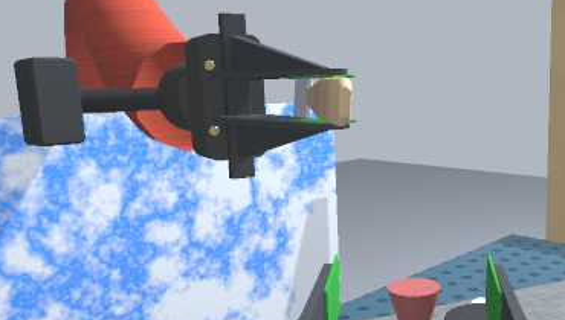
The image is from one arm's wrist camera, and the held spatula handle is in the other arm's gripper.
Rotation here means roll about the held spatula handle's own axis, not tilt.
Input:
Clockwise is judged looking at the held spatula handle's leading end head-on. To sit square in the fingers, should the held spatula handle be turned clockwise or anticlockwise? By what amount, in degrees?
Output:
6.0° anticlockwise
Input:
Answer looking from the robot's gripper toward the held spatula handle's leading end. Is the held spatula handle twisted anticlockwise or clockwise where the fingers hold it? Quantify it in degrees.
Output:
6.0° anticlockwise
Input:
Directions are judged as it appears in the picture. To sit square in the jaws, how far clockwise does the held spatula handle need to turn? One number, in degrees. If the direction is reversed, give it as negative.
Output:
-6.0
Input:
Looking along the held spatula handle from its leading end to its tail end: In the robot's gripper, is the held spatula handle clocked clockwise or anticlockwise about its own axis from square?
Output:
Clockwise
